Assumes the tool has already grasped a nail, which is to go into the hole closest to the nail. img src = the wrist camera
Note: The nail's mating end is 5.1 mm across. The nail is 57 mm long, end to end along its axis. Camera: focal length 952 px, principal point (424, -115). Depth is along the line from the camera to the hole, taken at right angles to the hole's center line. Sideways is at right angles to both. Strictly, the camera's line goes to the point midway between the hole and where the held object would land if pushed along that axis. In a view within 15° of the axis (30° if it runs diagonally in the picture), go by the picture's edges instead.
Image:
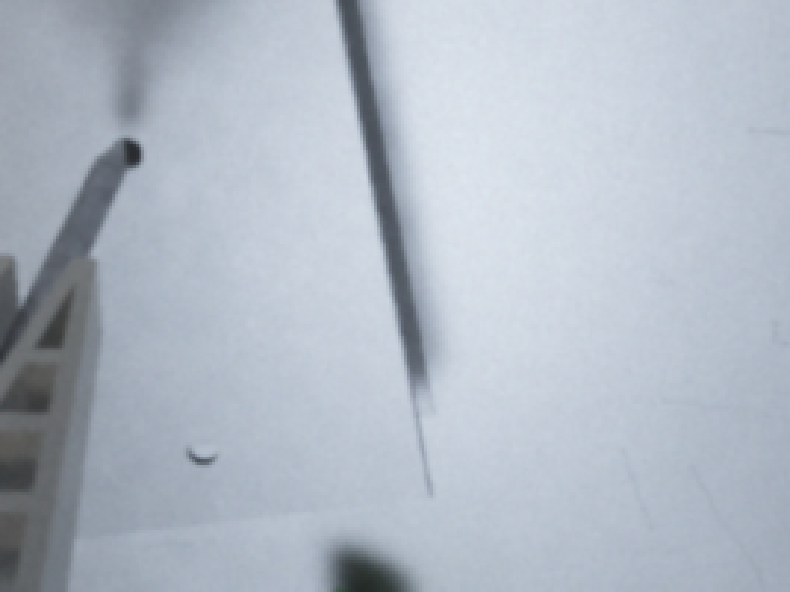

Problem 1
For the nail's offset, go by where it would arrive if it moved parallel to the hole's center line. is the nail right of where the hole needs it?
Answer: no

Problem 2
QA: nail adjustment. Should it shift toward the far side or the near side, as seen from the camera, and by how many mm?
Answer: Far side, 2.6 mm

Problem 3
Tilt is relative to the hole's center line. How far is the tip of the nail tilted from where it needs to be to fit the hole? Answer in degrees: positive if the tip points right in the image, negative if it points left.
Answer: -5°

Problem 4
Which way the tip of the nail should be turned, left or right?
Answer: It should be turned to the right.
